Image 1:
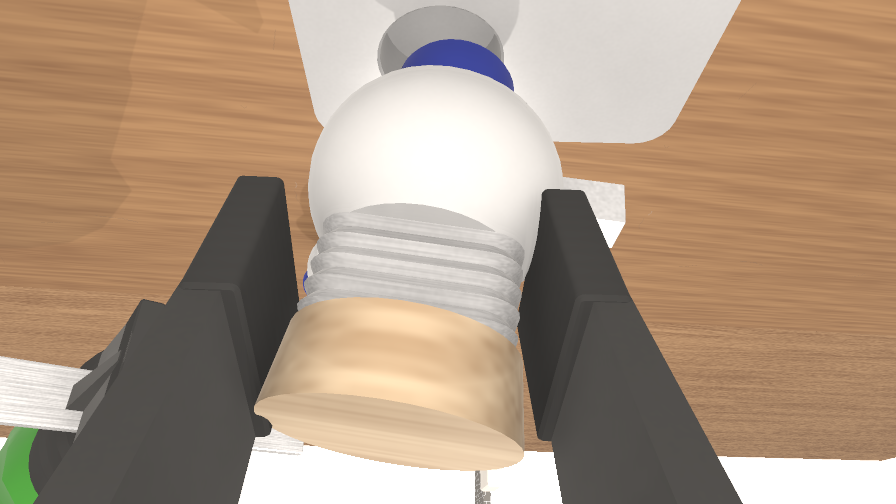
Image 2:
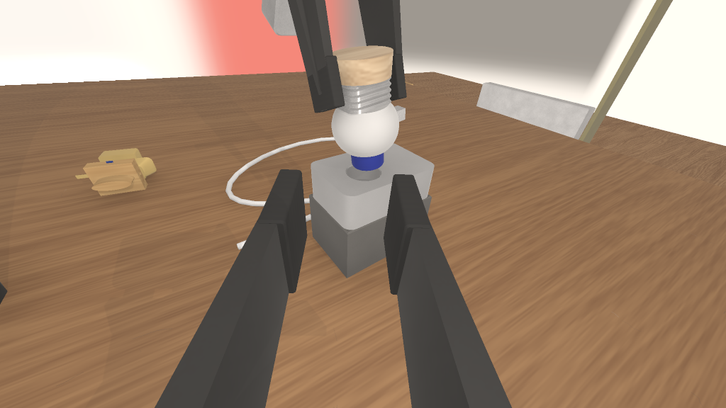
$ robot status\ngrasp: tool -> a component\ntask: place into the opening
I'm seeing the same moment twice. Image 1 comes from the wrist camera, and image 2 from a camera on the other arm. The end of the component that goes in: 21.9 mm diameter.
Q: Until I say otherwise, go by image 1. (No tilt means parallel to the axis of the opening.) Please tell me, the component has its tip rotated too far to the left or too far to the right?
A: Too far to the right.

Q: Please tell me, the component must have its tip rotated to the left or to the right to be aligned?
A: To the left.

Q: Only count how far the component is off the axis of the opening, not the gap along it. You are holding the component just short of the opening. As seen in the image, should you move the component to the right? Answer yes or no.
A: No

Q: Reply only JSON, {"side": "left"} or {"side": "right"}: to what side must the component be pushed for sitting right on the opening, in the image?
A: {"side": "left"}

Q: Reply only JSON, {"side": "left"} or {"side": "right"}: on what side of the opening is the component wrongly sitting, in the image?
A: {"side": "right"}
